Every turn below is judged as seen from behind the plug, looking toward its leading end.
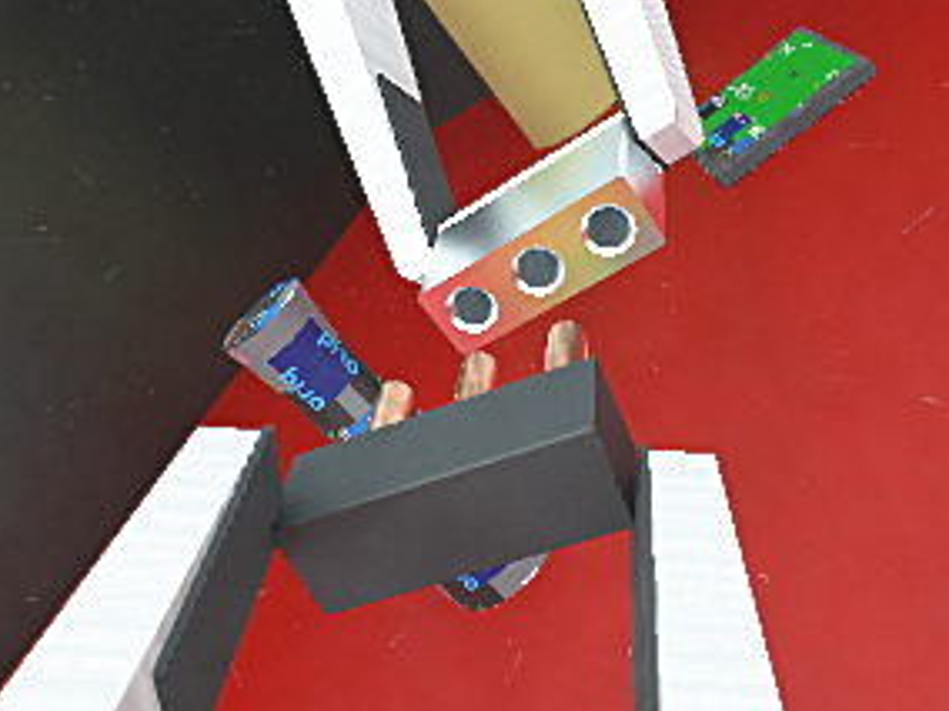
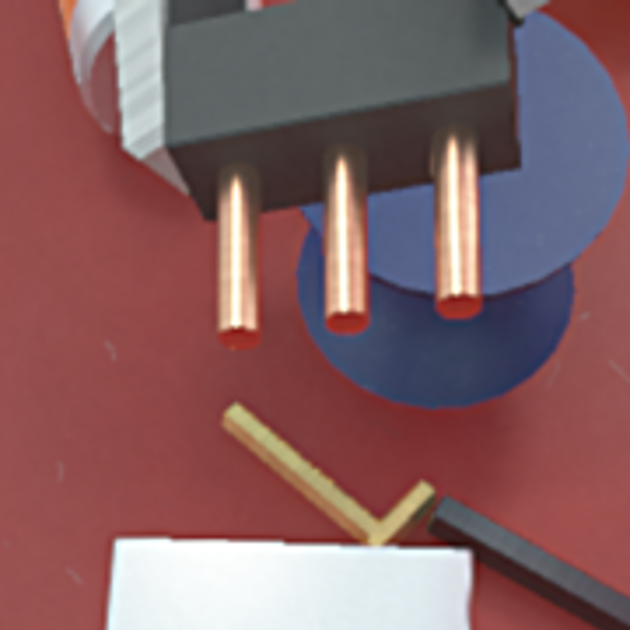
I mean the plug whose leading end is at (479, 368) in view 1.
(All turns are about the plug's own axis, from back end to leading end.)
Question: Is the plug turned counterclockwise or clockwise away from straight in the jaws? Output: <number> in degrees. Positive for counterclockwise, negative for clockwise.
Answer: 24
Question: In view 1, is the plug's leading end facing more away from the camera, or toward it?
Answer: Away
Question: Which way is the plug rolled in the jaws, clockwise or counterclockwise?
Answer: Counterclockwise
